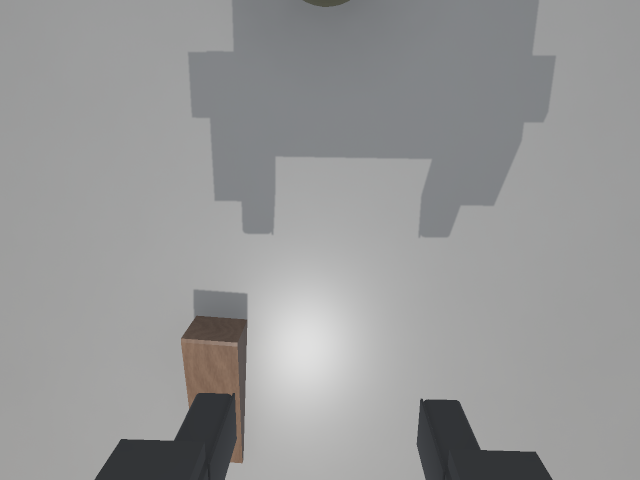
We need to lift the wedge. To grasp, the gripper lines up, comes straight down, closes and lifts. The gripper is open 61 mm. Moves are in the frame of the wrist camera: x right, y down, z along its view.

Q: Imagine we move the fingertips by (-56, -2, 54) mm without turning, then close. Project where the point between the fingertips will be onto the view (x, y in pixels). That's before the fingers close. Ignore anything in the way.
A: (202, 366)

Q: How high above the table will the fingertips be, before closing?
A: 30 mm

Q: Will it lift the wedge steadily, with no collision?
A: No.

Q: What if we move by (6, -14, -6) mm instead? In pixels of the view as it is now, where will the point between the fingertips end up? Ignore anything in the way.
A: (345, 381)

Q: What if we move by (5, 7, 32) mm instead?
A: (338, 404)

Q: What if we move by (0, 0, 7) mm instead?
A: (326, 410)

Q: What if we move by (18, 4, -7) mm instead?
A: (384, 441)

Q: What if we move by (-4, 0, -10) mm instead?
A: (313, 432)
